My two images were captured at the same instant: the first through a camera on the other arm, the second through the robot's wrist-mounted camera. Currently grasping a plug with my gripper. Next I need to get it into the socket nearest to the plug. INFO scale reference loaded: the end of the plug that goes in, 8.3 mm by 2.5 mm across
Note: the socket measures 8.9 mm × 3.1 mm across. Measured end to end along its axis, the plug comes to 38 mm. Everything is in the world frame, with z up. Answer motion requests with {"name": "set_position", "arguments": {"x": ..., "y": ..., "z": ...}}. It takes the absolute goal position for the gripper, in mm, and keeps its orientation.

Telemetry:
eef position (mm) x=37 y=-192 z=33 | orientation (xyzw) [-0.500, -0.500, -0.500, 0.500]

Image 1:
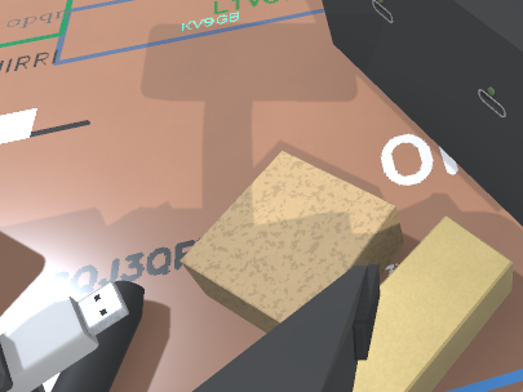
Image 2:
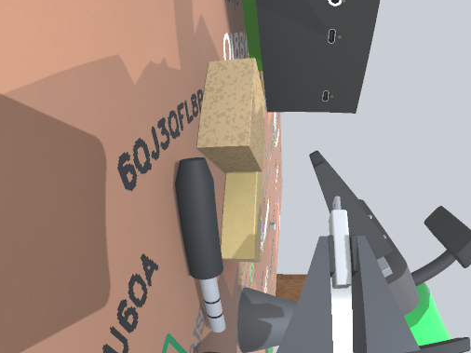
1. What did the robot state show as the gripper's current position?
x=37 y=-192 z=33
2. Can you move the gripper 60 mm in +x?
{"name": "set_position", "arguments": {"x": 97, "y": -192, "z": 33}}
